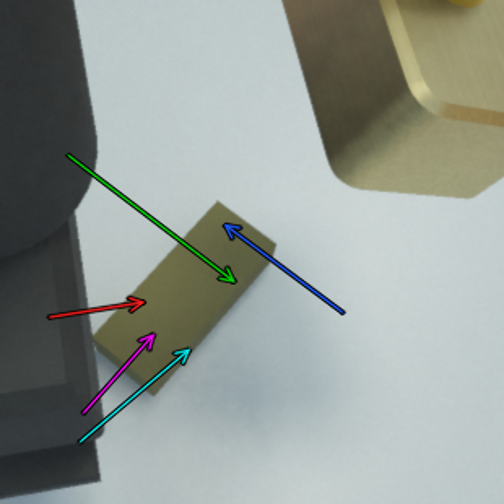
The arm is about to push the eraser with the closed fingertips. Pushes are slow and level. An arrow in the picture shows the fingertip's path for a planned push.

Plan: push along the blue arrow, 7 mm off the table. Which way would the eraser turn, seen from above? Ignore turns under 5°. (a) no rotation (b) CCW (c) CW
b
